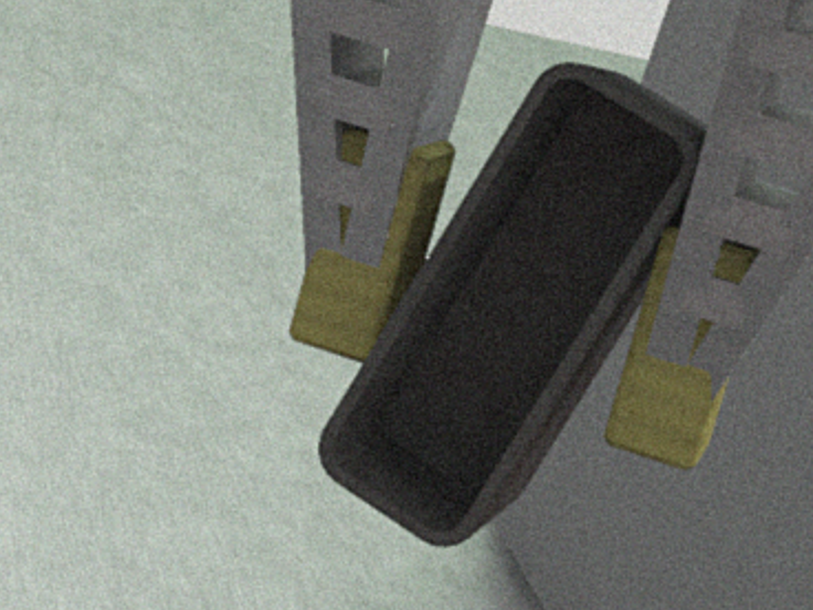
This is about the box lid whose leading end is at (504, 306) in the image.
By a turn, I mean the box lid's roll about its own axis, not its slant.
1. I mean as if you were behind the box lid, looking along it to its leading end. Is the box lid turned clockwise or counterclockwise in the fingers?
counterclockwise
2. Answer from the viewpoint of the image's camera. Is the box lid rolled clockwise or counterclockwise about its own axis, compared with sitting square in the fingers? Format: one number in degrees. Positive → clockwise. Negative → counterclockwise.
+15
